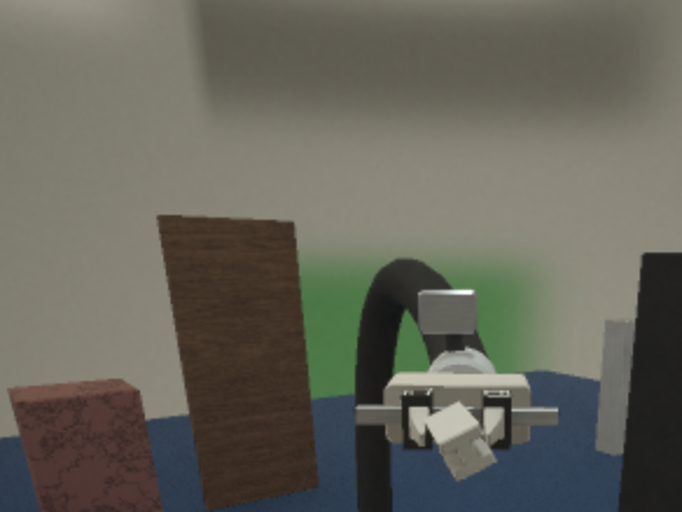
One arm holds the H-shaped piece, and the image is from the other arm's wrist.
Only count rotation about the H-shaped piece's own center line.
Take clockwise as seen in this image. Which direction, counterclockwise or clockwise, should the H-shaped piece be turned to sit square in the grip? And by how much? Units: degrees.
Clockwise, 25 degrees
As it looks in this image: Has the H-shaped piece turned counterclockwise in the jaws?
Yes
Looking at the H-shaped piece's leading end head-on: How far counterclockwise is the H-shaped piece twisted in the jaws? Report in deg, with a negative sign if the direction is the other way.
+25
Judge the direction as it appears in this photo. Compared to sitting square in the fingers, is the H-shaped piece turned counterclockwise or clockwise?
Counterclockwise
